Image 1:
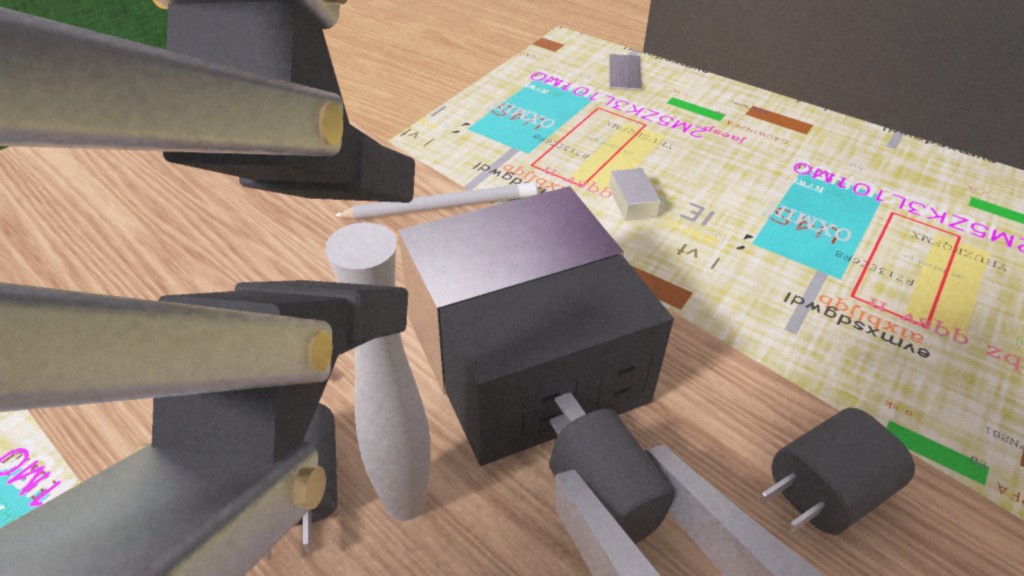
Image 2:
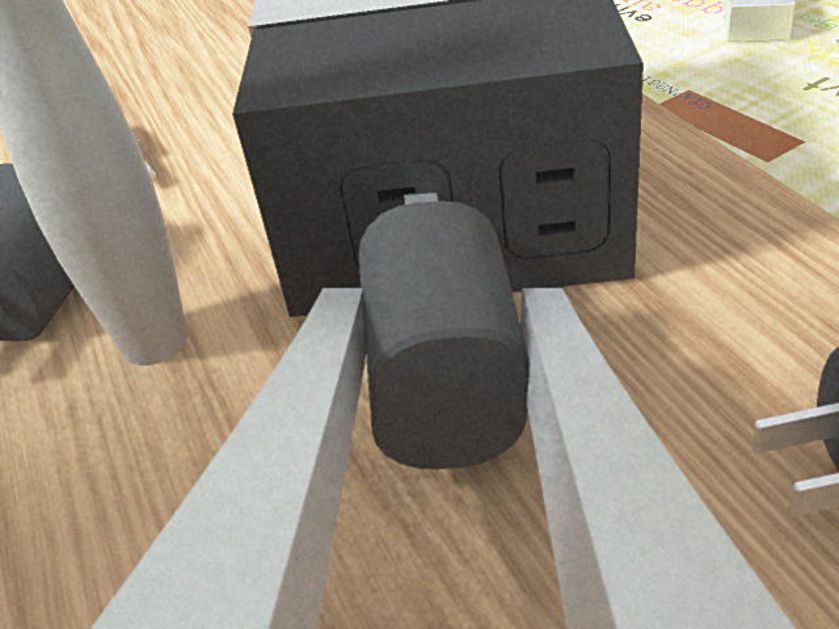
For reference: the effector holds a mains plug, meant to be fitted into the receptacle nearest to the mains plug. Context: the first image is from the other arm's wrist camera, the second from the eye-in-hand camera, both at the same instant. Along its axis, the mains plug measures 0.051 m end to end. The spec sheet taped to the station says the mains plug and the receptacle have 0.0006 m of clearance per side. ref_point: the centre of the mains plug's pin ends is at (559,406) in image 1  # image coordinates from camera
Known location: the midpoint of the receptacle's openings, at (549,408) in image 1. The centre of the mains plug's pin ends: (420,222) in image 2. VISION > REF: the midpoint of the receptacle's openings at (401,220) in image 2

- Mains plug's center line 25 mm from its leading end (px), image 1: (595,460)
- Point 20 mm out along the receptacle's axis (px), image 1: (575,451)
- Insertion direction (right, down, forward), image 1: [-0.40, -0.65, 0.64]
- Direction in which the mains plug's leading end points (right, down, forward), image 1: [-0.46, -0.64, 0.62]
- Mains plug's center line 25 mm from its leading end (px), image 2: (433,302)
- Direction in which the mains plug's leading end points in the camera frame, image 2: [-0.09, -0.65, 0.75]
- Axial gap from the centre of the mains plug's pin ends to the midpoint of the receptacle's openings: 0.4 mm
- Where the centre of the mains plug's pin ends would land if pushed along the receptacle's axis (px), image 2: (420,221)
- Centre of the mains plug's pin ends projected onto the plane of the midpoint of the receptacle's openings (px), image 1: (559,405)
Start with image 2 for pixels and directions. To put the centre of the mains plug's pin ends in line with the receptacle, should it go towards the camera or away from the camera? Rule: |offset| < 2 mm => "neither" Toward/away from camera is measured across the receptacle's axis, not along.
neither
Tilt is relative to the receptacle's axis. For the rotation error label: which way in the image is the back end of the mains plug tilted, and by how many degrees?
Right, 4°
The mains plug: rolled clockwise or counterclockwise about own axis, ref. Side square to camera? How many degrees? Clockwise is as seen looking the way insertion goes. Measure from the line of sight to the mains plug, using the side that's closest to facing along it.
7° clockwise
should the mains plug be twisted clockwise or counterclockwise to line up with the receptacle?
counterclockwise
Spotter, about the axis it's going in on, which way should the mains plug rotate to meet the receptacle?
Counterclockwise
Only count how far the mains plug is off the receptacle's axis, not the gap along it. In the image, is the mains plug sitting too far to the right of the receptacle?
Yes
